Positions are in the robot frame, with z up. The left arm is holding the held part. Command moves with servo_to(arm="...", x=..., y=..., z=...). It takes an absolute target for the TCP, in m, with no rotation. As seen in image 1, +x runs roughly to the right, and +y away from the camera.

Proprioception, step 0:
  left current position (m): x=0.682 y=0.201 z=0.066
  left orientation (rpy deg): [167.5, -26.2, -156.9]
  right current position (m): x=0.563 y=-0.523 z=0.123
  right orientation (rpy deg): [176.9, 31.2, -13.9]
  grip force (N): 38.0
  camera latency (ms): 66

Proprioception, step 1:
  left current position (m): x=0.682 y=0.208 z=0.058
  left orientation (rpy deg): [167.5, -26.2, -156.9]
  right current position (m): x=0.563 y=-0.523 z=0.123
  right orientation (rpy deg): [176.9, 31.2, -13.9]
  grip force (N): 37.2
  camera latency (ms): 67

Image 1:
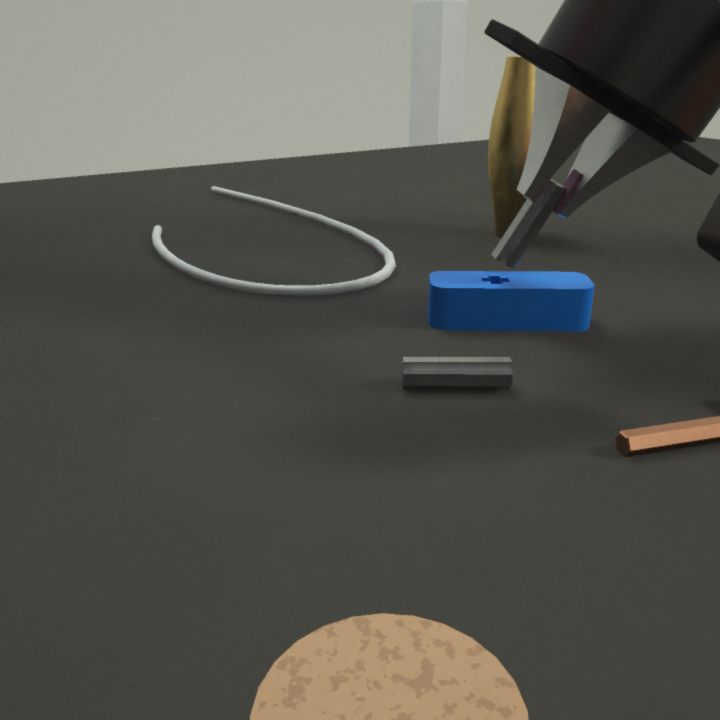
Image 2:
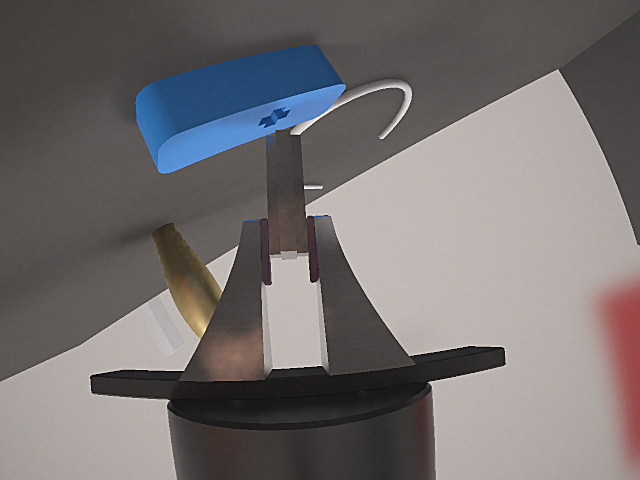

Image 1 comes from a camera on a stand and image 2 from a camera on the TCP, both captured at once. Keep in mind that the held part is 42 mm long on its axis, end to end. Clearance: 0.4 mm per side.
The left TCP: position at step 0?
x=0.682 y=0.201 z=0.066
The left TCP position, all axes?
x=0.682 y=0.208 z=0.058
